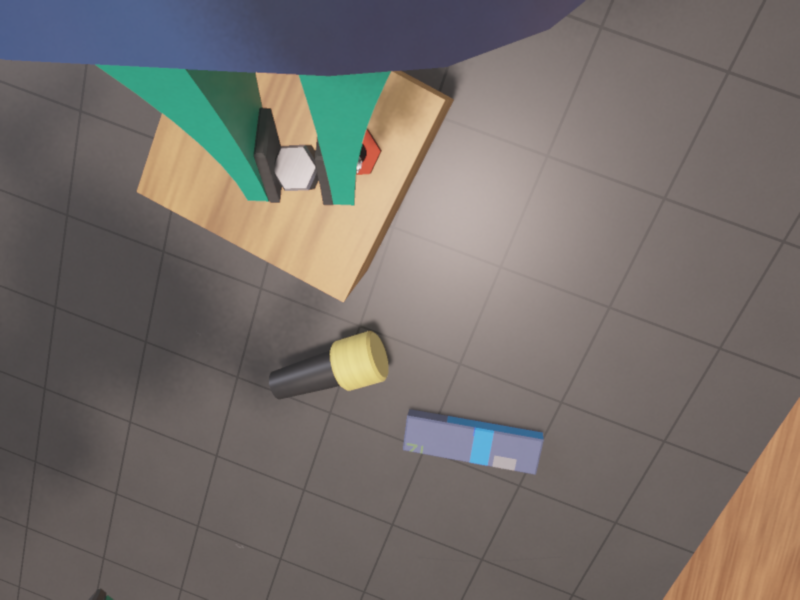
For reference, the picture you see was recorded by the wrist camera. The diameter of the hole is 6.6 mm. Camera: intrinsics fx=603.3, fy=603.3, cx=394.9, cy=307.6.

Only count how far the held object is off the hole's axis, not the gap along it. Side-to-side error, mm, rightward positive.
5.1 mm
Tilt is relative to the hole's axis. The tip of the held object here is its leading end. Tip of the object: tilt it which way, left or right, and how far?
2.7° to the left
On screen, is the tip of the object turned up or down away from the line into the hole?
down
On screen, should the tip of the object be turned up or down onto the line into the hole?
up
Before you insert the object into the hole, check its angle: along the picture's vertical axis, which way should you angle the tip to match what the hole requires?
Up
